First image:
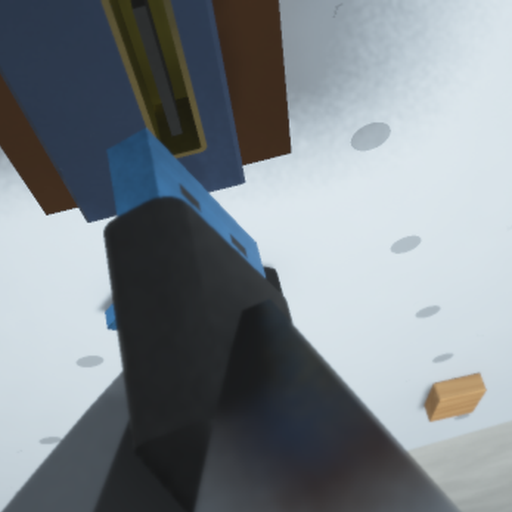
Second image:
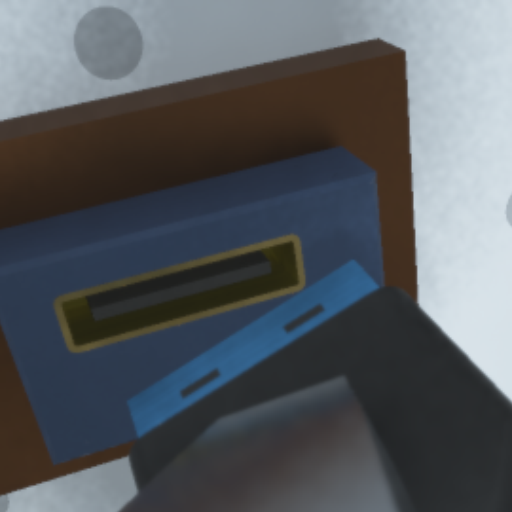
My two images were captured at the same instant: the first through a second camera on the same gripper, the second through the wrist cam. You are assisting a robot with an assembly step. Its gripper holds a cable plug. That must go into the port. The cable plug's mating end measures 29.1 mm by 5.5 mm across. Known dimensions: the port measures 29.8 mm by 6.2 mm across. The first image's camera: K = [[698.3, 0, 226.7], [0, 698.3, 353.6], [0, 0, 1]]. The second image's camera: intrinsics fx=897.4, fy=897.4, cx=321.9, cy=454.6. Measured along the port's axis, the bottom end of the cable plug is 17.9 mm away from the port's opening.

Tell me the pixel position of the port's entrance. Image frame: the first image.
(161, 82)
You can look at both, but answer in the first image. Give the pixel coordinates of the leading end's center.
(190, 200)
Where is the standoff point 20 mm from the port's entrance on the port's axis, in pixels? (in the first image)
(186, 200)
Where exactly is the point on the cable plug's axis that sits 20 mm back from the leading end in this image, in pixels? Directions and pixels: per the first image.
(219, 333)
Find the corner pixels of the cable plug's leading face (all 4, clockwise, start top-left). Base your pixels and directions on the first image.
(106, 148), (145, 125), (256, 241), (224, 256)
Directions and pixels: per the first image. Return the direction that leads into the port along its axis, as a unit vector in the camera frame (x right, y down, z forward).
[-0.19, -0.90, 0.40]
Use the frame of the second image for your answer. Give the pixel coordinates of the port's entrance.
(185, 293)
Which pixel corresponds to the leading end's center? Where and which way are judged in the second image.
(251, 347)
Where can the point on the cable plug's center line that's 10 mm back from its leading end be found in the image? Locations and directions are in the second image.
(276, 392)
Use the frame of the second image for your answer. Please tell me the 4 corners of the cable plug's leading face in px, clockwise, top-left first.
(126, 400), (352, 258), (372, 296), (153, 433)
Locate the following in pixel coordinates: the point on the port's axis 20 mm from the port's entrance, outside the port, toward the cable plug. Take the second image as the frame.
(230, 367)
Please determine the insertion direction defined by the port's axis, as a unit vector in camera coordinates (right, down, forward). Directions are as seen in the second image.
[-0.36, -0.54, 0.76]
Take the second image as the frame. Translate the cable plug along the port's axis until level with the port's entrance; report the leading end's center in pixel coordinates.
(208, 283)
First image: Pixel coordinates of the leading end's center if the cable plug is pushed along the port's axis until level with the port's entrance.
(168, 98)
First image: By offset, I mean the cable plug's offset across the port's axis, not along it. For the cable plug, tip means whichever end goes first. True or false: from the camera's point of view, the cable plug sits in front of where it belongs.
False
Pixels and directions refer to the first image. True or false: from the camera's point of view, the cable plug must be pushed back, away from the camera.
False
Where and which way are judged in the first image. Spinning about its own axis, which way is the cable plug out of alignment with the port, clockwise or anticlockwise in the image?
It's out anticlockwise.
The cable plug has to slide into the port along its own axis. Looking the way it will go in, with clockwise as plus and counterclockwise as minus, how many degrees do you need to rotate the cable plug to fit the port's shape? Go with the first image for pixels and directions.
+19°
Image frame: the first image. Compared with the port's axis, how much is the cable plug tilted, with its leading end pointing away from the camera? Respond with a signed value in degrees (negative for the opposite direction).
2
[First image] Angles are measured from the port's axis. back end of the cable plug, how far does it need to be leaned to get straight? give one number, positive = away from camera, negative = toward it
+2°
